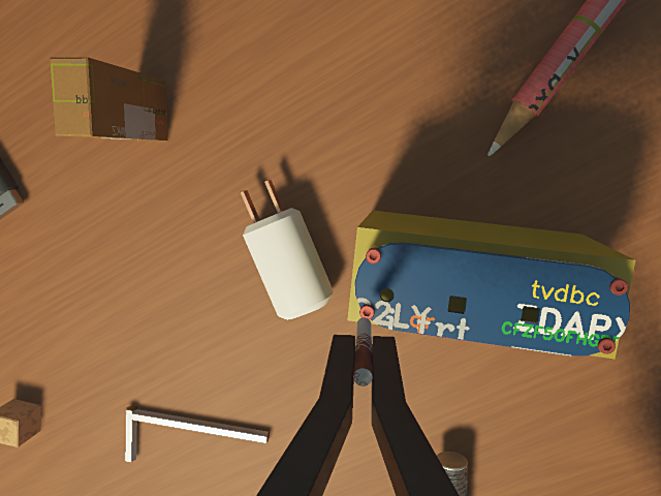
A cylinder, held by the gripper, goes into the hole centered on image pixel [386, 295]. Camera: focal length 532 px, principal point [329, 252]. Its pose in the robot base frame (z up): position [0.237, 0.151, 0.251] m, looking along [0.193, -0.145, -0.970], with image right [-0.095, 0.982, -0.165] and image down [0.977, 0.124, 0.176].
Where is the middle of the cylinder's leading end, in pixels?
[364, 324]
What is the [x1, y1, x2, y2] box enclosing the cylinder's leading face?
[357, 317, 371, 331]
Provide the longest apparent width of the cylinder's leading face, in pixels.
14 px
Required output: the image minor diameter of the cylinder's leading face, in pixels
14 px
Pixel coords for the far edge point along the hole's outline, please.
[385, 301]
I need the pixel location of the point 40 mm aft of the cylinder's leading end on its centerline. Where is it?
[362, 372]
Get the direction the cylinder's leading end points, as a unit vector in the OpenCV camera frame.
[0.07, -0.17, 0.98]
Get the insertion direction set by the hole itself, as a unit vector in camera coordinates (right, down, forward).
[0.17, -0.18, 0.97]
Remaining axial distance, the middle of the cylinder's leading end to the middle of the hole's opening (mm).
11.9 mm
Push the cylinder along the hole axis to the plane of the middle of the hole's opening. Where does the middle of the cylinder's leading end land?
[367, 313]
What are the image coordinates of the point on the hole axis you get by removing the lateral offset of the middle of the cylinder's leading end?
[384, 304]
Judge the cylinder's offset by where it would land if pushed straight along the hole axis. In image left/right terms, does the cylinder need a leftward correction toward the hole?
No
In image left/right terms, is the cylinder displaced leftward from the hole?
Yes
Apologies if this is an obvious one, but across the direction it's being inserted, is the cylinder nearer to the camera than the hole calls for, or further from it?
further
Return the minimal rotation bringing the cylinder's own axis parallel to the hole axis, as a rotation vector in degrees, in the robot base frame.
[5, 1, 0]
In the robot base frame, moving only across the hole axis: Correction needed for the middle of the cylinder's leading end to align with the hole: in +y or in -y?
+y
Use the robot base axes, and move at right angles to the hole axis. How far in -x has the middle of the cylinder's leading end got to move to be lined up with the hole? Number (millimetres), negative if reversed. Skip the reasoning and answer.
7.6
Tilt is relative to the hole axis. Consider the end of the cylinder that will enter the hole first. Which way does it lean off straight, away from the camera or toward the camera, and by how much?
Away from the camera, 2°
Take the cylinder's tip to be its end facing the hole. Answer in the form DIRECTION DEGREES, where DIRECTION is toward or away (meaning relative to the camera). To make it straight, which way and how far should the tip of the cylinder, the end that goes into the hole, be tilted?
toward 2
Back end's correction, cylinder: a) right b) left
b
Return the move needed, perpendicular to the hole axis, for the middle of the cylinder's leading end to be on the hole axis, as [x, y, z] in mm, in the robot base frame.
[-7.6, 5.9, 0.0]
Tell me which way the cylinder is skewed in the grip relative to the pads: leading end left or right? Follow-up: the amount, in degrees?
0 degrees
